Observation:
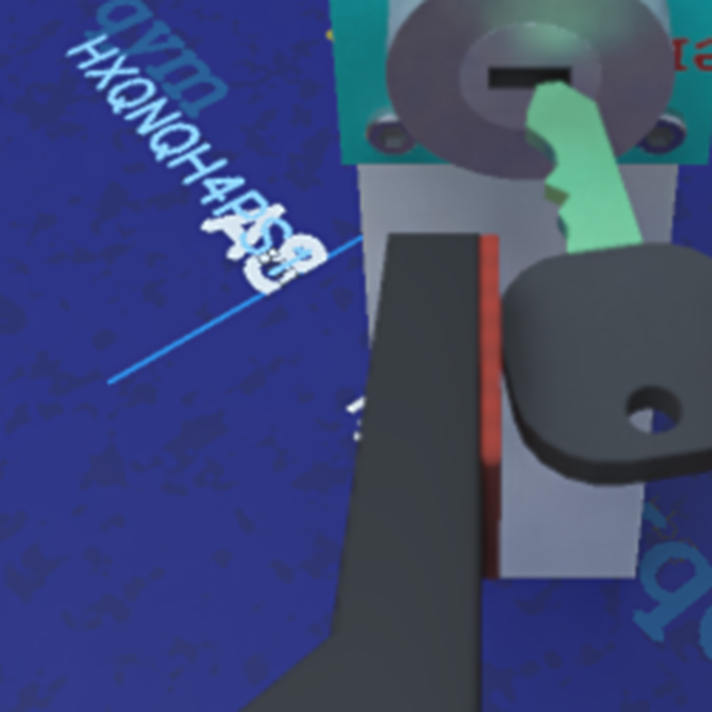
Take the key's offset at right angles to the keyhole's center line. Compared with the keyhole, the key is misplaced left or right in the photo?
Right
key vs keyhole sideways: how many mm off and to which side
1.6 mm, right
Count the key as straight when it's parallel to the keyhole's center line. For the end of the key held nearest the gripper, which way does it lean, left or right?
right
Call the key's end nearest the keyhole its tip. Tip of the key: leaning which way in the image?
Left
